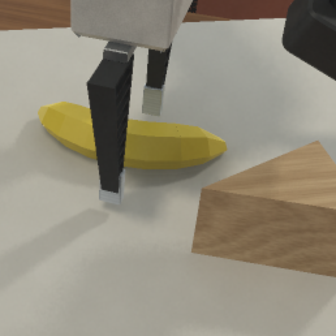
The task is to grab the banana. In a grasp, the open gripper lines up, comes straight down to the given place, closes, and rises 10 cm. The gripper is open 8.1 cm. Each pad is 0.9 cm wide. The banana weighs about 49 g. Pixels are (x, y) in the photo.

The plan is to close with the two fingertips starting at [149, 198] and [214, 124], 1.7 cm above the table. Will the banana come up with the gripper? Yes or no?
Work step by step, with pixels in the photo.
Way in: clear.
The fingers overlap it by 0.5 cm from their tips.
They meet a corner or a slope.
That's too steep for friction to hold.
Answer: No
